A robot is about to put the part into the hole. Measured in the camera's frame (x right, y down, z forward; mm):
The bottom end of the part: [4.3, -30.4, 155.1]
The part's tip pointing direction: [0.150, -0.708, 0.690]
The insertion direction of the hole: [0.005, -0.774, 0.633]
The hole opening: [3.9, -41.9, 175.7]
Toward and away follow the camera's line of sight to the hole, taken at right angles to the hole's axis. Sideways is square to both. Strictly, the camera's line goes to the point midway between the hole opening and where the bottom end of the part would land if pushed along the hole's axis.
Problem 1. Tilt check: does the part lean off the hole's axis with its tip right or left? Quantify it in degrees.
right, 8 degrees
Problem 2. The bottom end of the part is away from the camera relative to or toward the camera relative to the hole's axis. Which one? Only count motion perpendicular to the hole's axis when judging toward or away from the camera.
toward
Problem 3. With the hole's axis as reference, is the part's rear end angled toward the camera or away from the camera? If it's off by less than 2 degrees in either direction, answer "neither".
toward
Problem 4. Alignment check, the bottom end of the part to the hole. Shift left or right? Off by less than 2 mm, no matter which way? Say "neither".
neither
